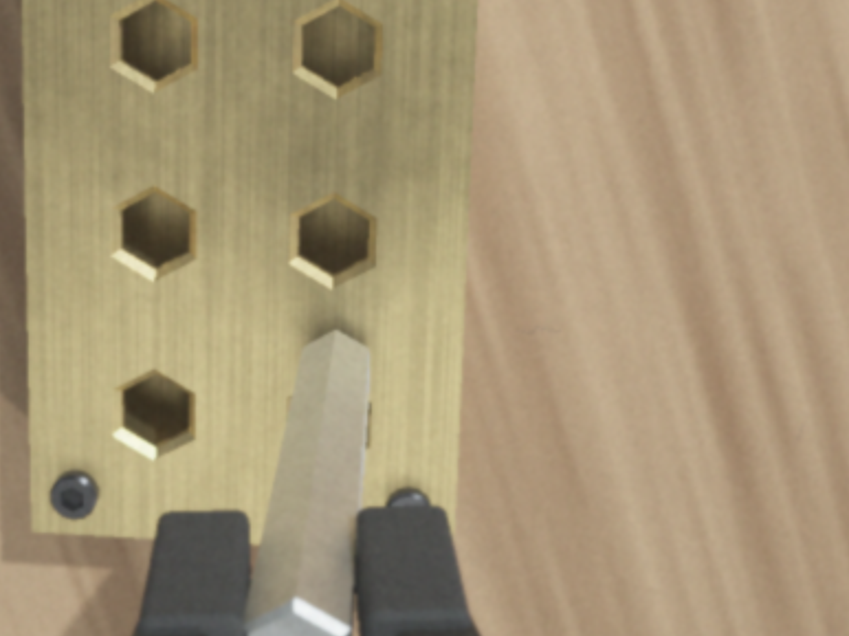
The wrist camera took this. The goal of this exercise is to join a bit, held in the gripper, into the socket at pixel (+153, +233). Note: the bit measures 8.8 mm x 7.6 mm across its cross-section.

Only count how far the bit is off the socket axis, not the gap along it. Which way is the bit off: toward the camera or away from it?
Away from the camera, 7 mm.

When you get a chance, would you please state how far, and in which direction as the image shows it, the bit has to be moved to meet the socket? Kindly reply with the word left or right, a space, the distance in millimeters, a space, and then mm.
left 25 mm

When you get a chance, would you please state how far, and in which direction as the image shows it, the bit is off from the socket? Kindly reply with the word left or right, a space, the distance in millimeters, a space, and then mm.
right 25 mm

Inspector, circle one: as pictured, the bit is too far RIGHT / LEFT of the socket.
Right
